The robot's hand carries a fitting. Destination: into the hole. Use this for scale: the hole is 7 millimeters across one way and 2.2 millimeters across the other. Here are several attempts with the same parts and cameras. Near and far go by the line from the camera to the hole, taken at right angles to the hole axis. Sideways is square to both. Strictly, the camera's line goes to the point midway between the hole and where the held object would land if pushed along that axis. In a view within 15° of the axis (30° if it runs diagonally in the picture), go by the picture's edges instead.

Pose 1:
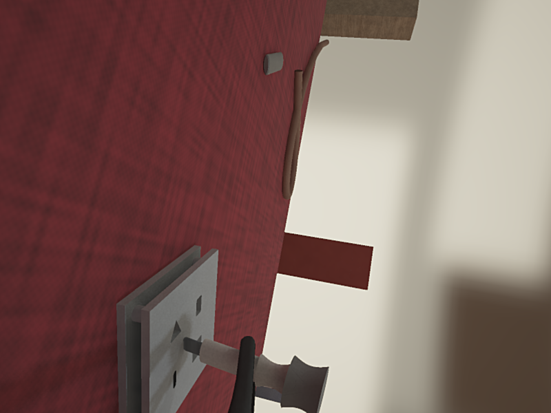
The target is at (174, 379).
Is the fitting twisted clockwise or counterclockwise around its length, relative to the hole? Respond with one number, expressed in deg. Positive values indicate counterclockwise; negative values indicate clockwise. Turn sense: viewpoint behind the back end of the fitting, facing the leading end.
+8

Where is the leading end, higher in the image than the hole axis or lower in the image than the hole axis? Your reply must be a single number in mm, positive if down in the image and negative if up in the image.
-12.1

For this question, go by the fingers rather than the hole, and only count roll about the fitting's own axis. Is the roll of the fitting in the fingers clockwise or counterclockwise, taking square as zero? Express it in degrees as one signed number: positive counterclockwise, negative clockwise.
0

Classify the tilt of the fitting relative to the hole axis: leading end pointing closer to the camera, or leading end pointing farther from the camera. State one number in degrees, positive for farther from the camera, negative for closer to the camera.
+3
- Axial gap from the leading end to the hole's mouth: 0.3 mm

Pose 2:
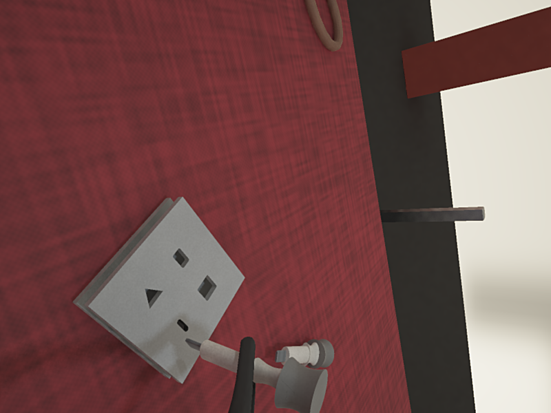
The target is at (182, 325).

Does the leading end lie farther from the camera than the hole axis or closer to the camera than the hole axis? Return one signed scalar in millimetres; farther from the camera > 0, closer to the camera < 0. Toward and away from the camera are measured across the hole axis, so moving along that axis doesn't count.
-1.9

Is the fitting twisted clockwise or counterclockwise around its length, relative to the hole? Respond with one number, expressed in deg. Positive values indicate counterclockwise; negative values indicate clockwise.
+1

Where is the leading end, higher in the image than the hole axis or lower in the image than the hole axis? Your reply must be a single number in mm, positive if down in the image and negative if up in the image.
+5.3

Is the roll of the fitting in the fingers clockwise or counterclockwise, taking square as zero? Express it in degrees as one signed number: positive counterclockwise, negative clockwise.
+25

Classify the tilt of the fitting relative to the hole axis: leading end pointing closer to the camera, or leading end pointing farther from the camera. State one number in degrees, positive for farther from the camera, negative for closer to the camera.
-16
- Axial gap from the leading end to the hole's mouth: 8.2 mm

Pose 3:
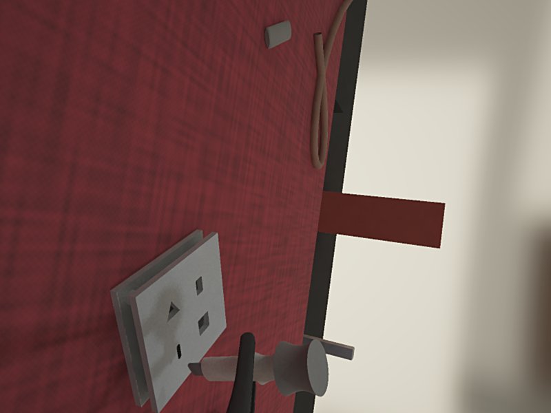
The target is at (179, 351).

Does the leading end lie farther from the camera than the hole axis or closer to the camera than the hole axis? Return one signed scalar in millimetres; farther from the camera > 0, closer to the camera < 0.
-3.9

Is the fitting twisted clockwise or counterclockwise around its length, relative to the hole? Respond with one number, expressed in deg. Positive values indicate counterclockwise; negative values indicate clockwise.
+7

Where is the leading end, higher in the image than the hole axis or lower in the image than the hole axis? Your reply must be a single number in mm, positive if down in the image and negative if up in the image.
+4.6

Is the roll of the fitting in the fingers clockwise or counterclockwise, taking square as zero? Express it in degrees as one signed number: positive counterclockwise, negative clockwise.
+7

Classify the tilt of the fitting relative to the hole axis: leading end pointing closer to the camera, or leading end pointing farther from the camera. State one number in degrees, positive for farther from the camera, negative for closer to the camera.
+14
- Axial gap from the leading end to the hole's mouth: 9.9 mm

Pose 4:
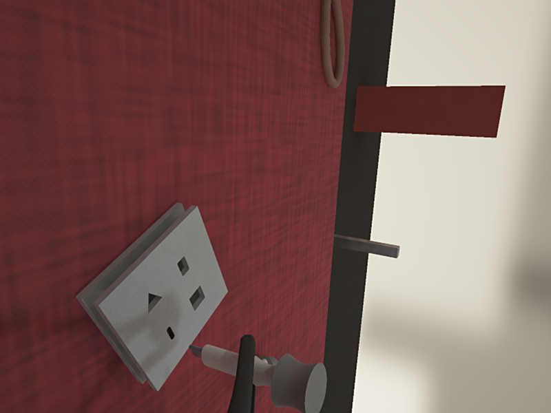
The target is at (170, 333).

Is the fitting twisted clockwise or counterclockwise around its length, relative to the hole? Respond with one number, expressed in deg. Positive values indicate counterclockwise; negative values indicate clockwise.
-2

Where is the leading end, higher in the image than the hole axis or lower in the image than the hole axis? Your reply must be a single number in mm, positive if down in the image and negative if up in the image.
+2.8

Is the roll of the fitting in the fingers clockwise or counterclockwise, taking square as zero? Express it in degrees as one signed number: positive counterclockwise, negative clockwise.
+15

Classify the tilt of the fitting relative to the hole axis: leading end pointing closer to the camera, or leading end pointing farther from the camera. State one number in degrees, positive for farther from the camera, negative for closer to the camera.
+7
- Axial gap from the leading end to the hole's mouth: 11.3 mm

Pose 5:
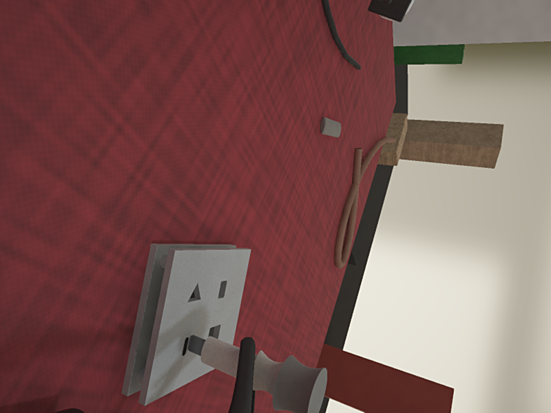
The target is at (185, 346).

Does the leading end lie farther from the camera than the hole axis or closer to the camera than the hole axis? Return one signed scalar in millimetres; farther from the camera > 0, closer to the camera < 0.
+1.3

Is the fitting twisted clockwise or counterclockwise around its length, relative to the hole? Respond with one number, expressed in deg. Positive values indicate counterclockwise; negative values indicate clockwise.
-3

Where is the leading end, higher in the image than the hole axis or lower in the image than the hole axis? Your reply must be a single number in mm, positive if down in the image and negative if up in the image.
-1.9

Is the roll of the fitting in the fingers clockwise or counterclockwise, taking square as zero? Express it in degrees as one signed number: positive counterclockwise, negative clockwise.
-29

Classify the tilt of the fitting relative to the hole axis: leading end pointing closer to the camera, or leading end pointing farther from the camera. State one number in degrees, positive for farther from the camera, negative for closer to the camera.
+1
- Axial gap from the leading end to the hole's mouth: 0.2 mm

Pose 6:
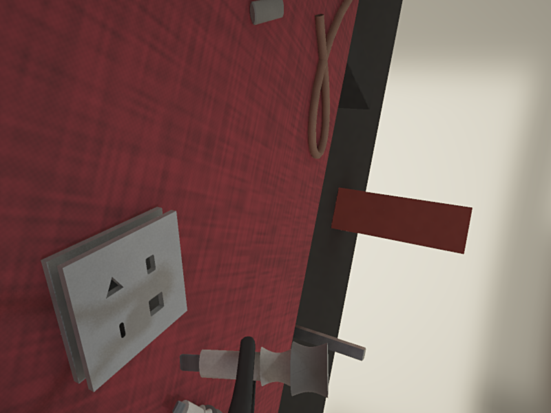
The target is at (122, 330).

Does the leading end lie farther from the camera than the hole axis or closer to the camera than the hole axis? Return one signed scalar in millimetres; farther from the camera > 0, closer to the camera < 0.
+2.4

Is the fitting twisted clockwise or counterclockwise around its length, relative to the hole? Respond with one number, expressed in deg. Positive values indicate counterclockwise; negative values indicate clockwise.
-15

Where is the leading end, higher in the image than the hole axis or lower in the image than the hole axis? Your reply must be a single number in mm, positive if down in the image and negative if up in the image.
+2.0

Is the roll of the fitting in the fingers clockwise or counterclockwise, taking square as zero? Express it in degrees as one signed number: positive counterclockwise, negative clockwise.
-16

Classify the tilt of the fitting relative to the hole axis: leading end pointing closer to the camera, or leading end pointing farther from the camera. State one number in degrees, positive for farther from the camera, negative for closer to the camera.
-8
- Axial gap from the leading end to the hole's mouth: 28.4 mm

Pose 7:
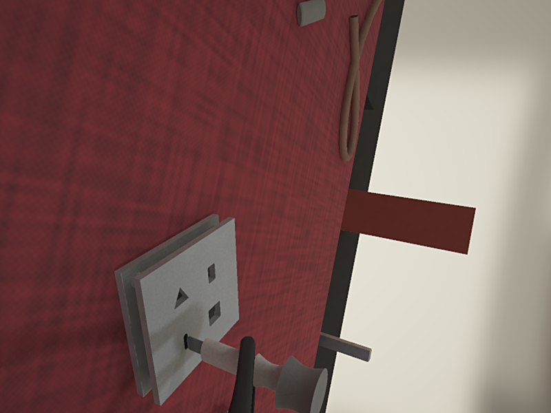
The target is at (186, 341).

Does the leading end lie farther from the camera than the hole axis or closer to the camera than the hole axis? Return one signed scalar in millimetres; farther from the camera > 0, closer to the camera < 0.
0.0

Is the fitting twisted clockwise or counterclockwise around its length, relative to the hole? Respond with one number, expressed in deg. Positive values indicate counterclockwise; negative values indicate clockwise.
0

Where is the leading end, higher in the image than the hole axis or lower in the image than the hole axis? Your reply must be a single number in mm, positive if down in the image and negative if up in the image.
0.0

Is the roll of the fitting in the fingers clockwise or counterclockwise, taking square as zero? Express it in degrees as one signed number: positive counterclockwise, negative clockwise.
0

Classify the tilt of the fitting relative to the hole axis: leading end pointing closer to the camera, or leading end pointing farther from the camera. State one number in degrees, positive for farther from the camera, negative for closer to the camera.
0
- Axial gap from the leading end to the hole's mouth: 1.0 mm

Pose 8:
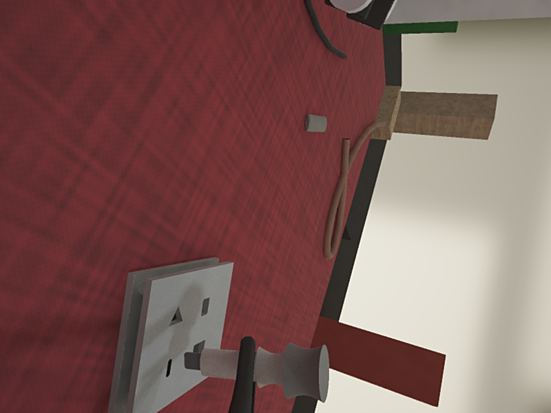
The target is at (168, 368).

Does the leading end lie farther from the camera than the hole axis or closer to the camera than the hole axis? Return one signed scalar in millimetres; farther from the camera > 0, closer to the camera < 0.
-3.4

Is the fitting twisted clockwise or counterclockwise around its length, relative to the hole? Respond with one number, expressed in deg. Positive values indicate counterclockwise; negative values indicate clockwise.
0

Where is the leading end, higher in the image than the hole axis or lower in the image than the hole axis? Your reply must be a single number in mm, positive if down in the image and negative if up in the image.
-4.5

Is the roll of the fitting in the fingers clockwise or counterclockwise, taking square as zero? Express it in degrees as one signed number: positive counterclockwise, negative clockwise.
-22
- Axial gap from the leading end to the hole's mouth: 6.9 mm
